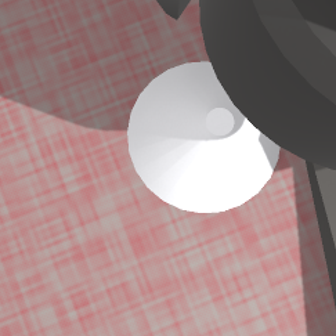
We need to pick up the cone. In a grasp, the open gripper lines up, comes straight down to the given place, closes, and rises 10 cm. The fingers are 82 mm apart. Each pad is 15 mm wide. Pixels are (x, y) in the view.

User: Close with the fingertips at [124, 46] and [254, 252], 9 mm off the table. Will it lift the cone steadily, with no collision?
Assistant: No
